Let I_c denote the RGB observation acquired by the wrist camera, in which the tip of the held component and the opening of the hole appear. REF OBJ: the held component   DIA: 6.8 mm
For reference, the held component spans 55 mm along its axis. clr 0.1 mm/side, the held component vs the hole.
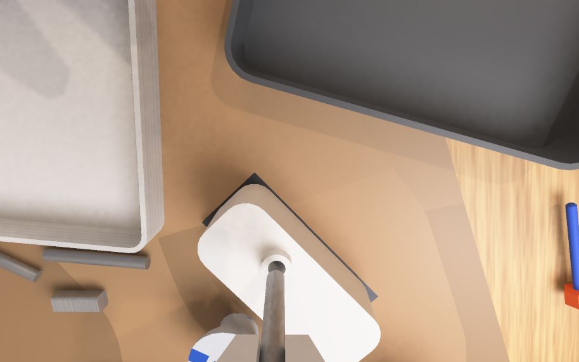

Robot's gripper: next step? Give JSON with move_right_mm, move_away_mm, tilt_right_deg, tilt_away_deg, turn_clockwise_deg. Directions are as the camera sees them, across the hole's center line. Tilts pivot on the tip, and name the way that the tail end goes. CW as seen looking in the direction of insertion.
{"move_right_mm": 0.0, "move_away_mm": 0.0, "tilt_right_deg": -2, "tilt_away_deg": 0, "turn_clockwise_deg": 0}

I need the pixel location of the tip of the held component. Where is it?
[275, 278]

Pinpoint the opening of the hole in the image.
[276, 268]

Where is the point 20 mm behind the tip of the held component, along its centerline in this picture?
[274, 305]

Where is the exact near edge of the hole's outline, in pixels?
[277, 260]

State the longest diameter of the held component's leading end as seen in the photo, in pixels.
18

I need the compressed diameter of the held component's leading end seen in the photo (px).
17

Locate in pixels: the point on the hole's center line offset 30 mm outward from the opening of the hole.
[272, 308]

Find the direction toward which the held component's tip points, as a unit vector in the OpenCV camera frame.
[0.00, -0.23, 0.97]

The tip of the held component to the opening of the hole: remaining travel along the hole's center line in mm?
8 mm
